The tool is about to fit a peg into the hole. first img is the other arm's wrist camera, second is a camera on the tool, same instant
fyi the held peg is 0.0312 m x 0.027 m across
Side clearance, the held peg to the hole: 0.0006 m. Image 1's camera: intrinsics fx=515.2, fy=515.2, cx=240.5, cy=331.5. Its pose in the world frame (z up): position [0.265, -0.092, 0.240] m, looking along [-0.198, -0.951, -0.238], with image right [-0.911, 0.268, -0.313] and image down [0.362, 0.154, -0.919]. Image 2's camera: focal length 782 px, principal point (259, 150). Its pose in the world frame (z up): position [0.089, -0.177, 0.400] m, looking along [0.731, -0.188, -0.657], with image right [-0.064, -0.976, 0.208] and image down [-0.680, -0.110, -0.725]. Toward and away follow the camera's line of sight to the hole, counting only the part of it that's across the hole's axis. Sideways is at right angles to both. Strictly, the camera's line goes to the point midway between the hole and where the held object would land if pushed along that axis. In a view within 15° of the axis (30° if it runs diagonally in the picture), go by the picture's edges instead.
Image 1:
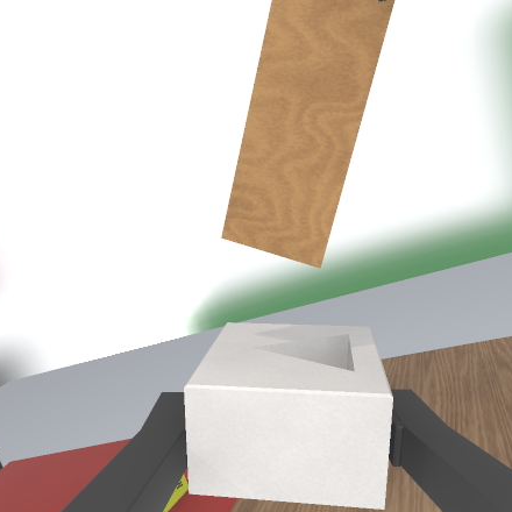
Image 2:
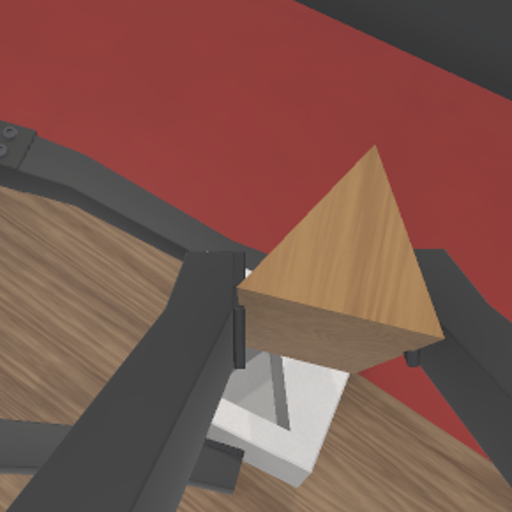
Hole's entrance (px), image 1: (317, 349)
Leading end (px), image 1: (281, 251)
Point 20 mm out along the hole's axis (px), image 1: (319, 281)
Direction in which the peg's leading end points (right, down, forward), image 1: [-0.22, 0.93, 0.30]
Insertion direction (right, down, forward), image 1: [0.01, 0.96, 0.29]
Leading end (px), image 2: (305, 328)
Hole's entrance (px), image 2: (252, 377)
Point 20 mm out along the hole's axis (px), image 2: (259, 358)
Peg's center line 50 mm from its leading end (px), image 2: (320, 304)
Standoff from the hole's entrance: 27.1 mm
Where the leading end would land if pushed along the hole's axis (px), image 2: (292, 356)
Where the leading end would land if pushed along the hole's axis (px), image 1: (280, 339)
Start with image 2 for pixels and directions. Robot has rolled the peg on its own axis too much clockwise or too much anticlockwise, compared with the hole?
anticlockwise
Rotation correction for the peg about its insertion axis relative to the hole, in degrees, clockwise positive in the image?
+11
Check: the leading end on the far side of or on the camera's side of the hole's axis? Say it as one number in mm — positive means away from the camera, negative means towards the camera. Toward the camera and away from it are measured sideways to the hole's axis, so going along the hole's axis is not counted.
+11.1
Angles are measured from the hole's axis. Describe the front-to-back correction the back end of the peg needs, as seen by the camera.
Leaning away from the camera
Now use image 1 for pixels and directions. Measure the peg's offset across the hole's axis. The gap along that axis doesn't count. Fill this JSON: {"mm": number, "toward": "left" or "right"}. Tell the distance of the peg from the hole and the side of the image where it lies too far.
{"mm": 11.0, "toward": "left"}
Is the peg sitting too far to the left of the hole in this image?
Yes
